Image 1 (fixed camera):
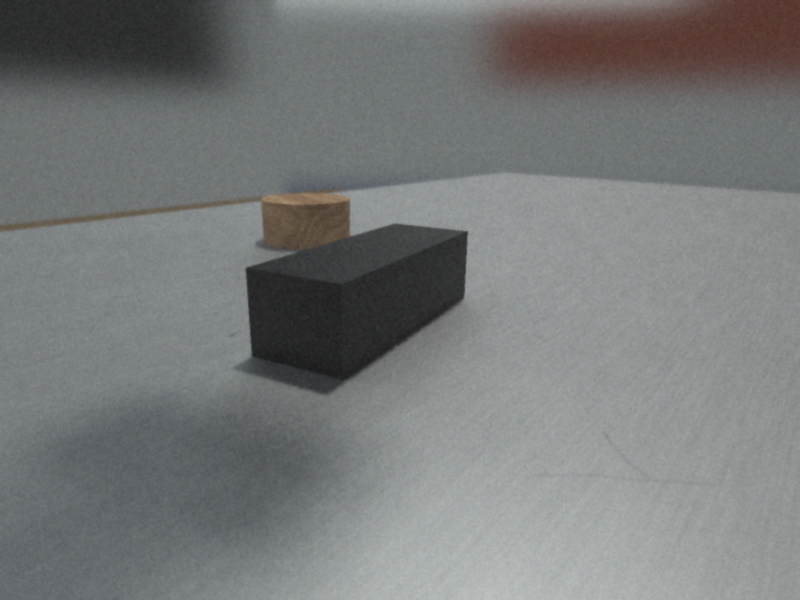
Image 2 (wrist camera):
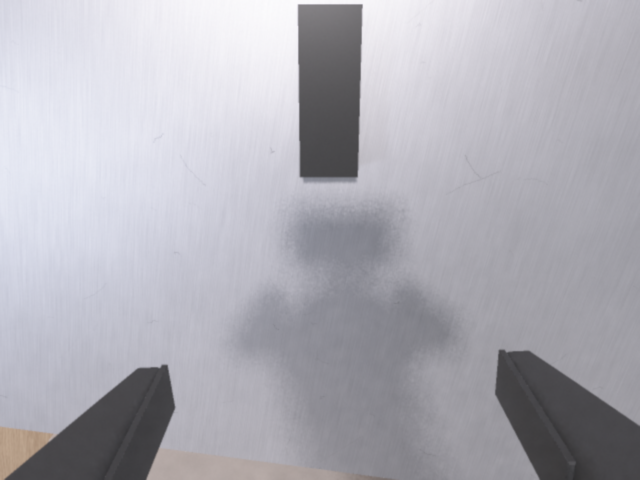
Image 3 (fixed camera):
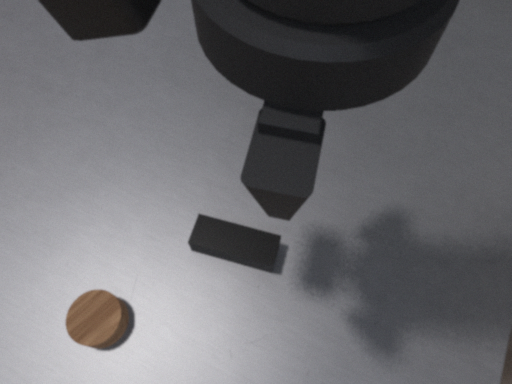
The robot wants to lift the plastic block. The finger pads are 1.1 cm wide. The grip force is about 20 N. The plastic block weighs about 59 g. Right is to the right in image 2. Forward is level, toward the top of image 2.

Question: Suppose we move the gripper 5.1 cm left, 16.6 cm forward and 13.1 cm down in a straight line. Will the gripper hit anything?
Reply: No.
